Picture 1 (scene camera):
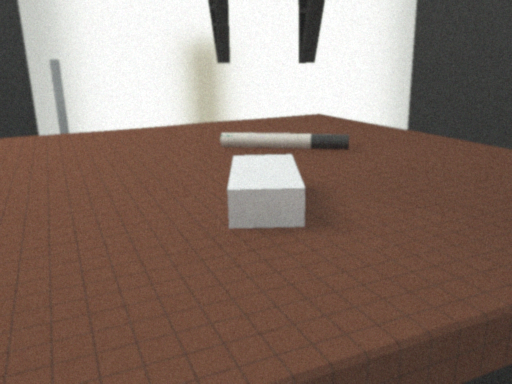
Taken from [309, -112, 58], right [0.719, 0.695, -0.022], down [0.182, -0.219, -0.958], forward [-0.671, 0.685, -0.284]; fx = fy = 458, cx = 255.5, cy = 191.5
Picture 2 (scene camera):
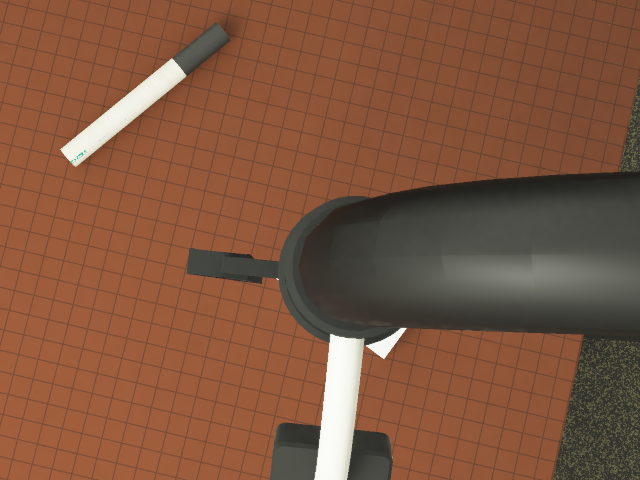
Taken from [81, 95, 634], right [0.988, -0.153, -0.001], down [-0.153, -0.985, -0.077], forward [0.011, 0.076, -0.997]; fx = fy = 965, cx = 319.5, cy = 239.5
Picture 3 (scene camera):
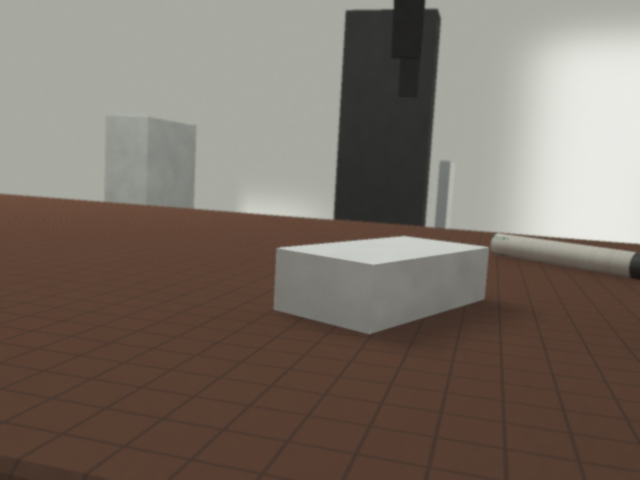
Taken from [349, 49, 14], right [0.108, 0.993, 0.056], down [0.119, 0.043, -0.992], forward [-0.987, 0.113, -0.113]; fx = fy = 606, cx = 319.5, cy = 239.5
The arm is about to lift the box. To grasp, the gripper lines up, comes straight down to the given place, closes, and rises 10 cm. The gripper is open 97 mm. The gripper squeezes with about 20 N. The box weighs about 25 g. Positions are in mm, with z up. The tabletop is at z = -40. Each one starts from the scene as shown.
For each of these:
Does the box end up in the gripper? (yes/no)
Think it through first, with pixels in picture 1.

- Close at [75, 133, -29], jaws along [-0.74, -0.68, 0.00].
Open fingertips: [198, 175] and [325, 174]
Their height above the table: 11 mm
Way in: clear.
The fingers overlap it by 13 mm from their tips.
Width at the pads: 45 mm
Once gripped, the pads press on it head-on.
Weight: about 25 g
Center of mass: [264, 186], 36 mm horizontally from the middle of where it's gripped
The pads can hold that.
Answer: yes

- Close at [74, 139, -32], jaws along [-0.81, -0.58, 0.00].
Open fingertips: [205, 176] and [329, 178]
Their height above the table: 8 mm
Way in: clear.
The fingers overlap it by 16 mm from their tips.
Width at the pads: 45 mm
Once gripped, the pads press on it head-on.
Weight: about 25 g
Center of mass: [264, 186], 42 mm horizontally from the middle of where it's gripped
The pads can hold that.
Answer: yes
